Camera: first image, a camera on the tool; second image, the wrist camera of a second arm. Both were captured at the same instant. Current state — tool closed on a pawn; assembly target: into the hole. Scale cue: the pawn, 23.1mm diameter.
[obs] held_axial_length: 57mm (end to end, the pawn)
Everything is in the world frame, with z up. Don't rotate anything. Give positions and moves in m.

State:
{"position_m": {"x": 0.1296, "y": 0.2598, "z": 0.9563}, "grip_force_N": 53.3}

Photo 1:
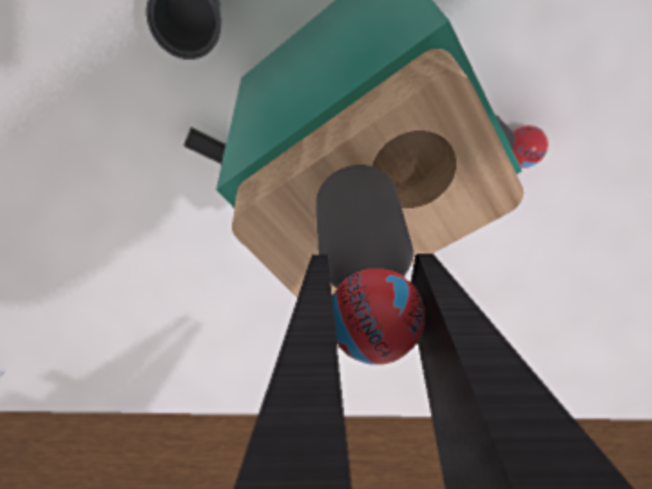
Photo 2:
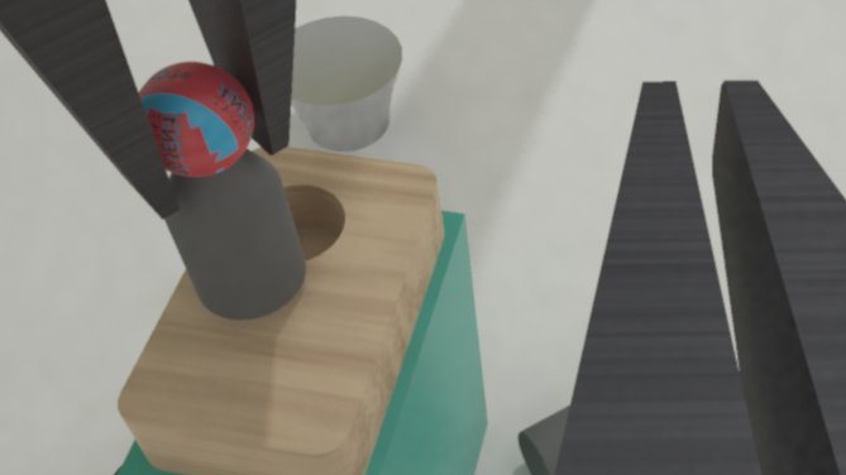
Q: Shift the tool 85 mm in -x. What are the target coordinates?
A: {"x": 0.0446, "y": 0.2598, "z": 0.9563}
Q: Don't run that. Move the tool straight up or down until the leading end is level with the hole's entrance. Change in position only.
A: {"x": 0.0000, "y": 0.0000, "z": -0.0019}
